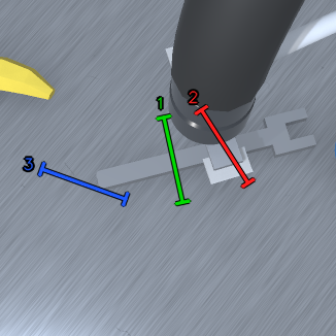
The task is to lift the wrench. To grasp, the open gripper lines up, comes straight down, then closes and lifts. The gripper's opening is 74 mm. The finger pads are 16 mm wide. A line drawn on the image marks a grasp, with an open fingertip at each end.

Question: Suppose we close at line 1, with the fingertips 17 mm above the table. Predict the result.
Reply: The fingers miss it, and close on air.
